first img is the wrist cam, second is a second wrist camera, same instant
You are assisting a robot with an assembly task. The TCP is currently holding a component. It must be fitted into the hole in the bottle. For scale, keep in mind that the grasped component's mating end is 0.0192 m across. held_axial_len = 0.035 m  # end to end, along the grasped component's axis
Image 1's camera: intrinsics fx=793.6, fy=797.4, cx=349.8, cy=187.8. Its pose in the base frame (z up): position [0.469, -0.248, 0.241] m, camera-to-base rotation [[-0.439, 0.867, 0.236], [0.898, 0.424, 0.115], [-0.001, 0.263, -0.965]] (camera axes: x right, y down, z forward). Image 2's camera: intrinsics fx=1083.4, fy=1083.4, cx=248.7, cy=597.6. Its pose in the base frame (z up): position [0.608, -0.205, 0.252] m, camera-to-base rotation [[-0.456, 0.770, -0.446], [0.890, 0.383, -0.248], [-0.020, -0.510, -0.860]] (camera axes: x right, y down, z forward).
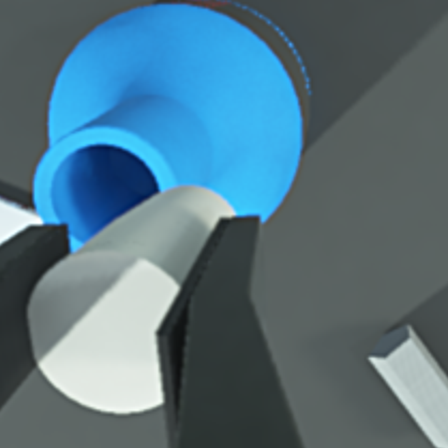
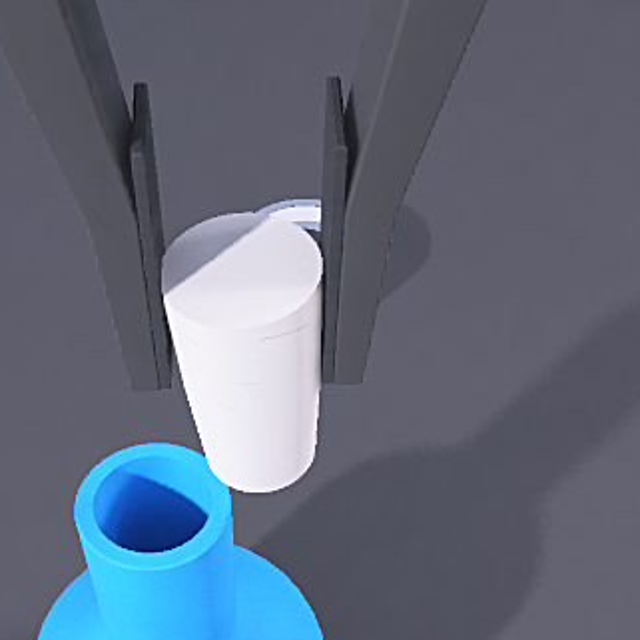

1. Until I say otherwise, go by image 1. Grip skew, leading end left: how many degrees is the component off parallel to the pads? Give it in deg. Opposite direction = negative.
-3.5
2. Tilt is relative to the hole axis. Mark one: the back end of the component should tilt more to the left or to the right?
right
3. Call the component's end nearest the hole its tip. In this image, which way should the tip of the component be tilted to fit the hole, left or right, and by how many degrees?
Left, 3.5 degrees
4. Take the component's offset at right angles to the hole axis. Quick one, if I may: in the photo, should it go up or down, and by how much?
Up, 1.5 mm
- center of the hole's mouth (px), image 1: (106, 198)
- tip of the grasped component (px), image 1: (190, 235)
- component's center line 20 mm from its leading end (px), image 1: (152, 283)
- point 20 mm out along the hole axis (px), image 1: (67, 233)
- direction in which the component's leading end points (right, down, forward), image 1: [0.06, -0.26, 0.96]
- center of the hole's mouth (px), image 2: (152, 503)
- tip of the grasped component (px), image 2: (260, 448)
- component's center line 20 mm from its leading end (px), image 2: (250, 356)
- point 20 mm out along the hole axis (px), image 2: (139, 425)
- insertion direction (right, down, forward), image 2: [0.02, 0.51, 0.86]
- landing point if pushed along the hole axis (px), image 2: (261, 510)
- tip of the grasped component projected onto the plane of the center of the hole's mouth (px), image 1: (208, 205)
